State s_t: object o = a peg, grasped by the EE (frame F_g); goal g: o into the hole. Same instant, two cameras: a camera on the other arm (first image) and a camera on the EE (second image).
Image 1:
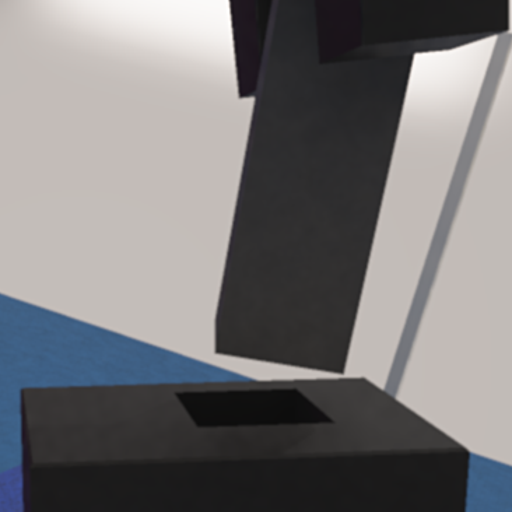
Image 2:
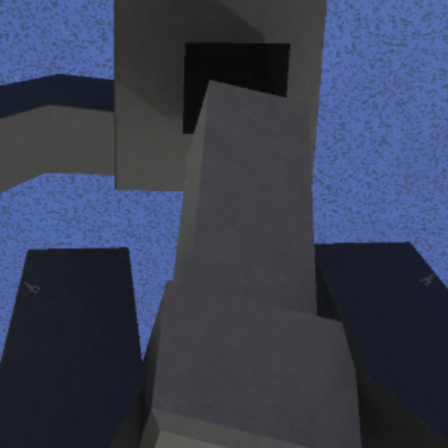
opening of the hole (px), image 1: (250, 406)
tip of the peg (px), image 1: (275, 346)
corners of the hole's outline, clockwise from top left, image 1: (173, 392), (296, 388), (335, 422), (197, 427)
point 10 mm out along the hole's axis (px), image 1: (252, 302)
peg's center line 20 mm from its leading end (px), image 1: (318, 133)
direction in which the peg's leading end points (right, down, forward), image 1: [-0.13, 0.94, 0.31]
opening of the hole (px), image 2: (235, 89)
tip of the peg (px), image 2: (246, 130)
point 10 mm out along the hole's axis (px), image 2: (241, 130)
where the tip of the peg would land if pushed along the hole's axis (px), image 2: (242, 108)
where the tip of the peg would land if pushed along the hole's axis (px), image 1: (273, 403)
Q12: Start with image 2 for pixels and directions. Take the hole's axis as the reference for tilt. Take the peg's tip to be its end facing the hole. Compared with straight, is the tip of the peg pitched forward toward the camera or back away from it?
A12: The tip is pitched forward toward the camera.
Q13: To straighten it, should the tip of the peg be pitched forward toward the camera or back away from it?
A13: The tip should be pitched back away from the camera.
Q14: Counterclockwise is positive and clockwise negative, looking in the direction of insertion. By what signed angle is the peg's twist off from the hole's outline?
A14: -12°
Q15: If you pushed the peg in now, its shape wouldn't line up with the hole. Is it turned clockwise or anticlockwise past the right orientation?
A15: It's turned clockwise past it.
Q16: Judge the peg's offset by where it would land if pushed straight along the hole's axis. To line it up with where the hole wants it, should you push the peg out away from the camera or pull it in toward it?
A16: Pull in
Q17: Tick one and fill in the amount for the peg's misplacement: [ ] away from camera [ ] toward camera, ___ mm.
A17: Away from camera, 2.7 mm
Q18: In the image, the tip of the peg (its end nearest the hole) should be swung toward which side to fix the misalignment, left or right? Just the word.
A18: left
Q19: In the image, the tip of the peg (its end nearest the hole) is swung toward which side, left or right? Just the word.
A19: right
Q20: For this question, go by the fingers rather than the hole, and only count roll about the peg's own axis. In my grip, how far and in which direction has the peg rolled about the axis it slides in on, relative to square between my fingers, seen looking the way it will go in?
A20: 10° clockwise
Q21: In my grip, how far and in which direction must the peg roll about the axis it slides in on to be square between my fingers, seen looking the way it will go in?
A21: 10° counterclockwise
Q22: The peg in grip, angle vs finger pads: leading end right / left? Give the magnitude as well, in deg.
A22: right, 10 degrees
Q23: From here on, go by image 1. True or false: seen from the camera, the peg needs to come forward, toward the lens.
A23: True
